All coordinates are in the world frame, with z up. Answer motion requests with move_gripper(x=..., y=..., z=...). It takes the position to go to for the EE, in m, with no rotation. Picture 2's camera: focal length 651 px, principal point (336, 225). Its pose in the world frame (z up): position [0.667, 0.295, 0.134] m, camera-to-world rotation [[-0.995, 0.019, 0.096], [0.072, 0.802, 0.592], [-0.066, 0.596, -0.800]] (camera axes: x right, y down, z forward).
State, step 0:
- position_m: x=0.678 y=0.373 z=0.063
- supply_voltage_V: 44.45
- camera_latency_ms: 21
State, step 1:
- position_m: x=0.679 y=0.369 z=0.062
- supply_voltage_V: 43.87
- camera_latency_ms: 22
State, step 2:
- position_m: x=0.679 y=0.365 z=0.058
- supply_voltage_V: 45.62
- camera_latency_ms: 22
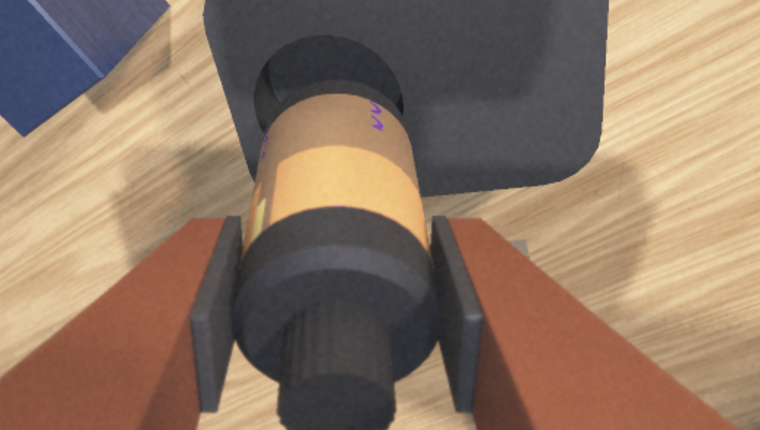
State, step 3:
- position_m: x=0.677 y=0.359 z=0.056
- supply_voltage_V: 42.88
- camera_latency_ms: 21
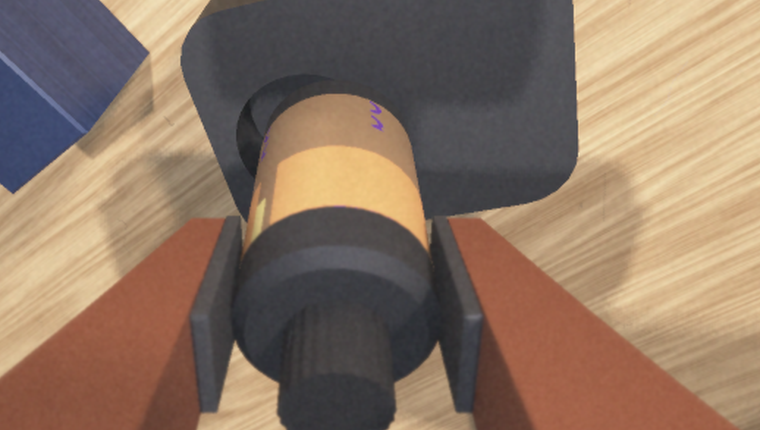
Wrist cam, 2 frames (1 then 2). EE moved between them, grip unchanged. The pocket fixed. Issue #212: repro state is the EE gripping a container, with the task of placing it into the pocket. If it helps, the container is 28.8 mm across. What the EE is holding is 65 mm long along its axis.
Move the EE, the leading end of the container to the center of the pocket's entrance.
move_gripper(x=0.683, y=0.360, z=0.054)
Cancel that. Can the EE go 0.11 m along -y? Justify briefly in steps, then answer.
Now at x=0.677 y=0.359 z=0.056
Move by x=0.000 y=-0.110 z=0.000
x: 0.677 + 0.000 = 0.677
y: 0.359 - 0.110 = 0.249
z: 0.056 + 0.000 = 0.056
Answer: move_gripper(x=0.677, y=0.249, z=0.056)
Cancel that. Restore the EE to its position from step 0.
move_gripper(x=0.678, y=0.373, z=0.063)
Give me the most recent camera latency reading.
21 ms
